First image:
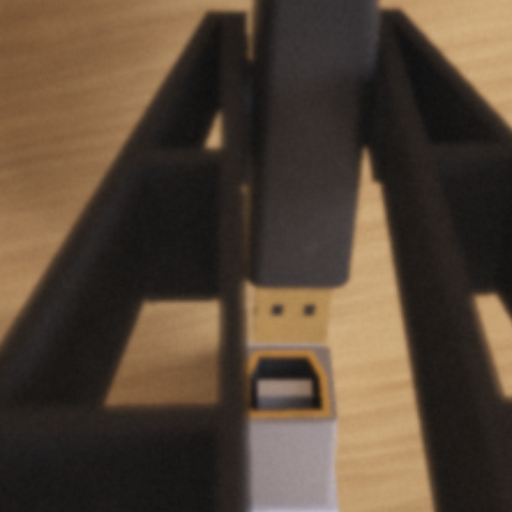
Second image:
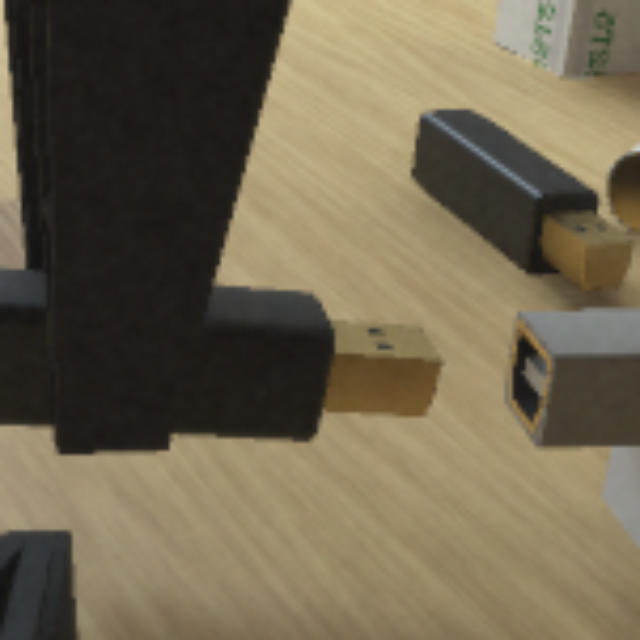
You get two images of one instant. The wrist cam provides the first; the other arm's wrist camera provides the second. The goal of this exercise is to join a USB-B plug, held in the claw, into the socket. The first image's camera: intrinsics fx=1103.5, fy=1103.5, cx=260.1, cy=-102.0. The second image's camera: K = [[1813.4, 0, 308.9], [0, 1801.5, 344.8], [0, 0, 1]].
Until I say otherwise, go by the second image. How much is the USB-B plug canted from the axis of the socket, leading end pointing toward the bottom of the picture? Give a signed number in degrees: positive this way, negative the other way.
5
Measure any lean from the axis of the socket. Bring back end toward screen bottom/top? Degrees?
Toward screen bottom, 5°
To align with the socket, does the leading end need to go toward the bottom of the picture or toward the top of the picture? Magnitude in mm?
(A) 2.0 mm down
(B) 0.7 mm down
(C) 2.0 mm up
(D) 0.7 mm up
B
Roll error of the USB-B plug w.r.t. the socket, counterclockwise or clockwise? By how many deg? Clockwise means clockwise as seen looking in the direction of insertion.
0°
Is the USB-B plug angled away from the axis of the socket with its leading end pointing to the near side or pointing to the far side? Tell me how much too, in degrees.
Far side, 1°
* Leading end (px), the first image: x=288, y=317
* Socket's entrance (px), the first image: x=285, y=383
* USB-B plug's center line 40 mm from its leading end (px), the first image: x=310, y=39
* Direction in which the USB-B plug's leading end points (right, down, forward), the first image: [-0.04, 0.86, 0.50]
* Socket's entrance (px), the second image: x=528, y=378
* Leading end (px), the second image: x=426, y=374
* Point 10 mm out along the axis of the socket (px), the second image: x=438, y=380
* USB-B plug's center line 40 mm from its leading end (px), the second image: x=41, y=348
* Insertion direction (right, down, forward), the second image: [0.97, -0.01, 0.25]
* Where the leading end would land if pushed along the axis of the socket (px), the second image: x=528, y=372
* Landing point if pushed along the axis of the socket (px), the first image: x=286, y=387
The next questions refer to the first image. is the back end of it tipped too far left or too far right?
right
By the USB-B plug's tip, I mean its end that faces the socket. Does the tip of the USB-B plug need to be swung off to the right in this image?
Yes.
